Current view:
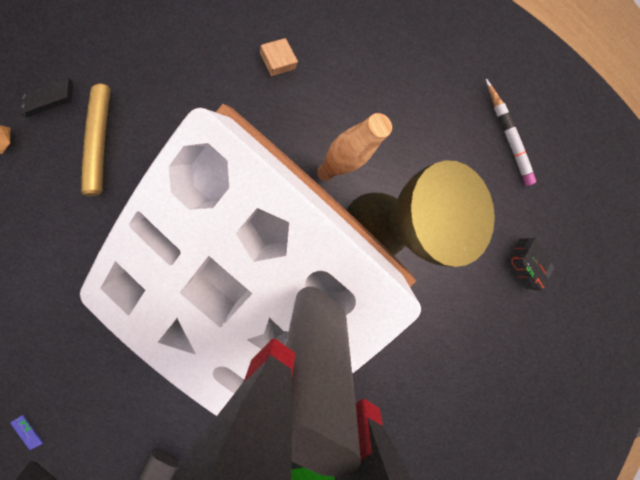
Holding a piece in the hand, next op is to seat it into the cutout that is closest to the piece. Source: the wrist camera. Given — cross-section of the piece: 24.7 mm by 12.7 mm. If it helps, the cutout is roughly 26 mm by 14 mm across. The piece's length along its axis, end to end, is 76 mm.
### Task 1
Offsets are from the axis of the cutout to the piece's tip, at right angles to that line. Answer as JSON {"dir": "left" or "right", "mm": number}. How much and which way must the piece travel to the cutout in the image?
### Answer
{"dir": "right", "mm": 4}
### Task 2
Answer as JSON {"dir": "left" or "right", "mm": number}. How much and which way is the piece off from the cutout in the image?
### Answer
{"dir": "left", "mm": 4}
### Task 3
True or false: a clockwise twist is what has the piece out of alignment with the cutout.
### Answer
False
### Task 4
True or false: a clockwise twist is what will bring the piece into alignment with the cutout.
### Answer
True
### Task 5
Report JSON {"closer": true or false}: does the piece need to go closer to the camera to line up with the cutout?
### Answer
{"closer": true}
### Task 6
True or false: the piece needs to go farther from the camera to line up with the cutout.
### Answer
False
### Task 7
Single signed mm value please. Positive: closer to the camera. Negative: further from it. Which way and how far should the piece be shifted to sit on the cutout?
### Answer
4
